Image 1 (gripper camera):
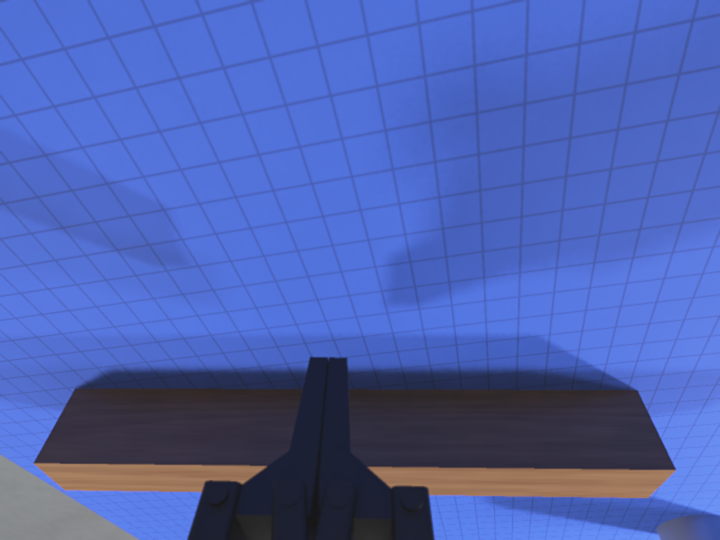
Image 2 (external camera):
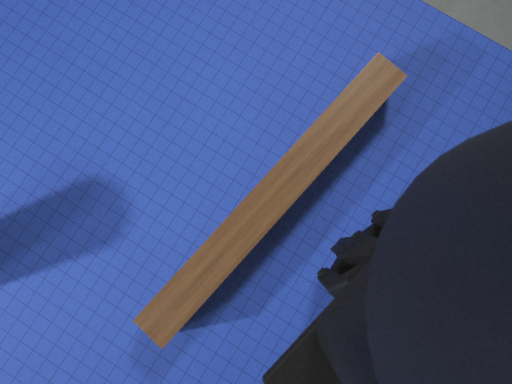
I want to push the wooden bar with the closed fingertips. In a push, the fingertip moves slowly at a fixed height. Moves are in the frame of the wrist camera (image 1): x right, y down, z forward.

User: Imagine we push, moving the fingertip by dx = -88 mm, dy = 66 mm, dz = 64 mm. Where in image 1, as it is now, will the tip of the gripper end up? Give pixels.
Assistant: (133, 497)

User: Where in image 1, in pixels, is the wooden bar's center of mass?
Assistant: (348, 440)

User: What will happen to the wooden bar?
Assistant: It slides, and turns counterclockwise by about 20° (seen from above).
